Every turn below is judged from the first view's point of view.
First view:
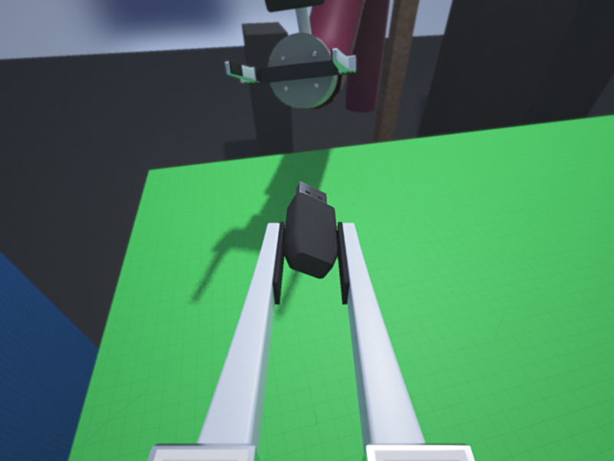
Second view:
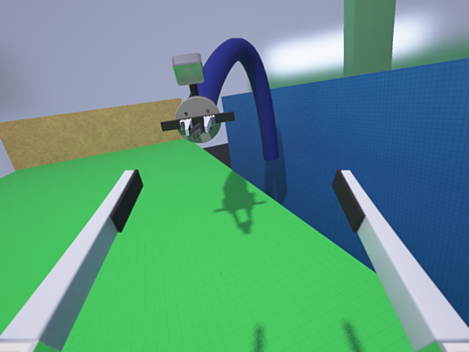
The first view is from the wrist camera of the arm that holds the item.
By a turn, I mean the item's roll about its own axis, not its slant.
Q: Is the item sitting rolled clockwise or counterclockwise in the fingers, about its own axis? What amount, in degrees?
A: 28.5 deg clockwise
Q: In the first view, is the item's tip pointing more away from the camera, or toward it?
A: away
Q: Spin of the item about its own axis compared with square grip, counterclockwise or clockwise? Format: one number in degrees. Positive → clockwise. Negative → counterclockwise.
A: 28.5
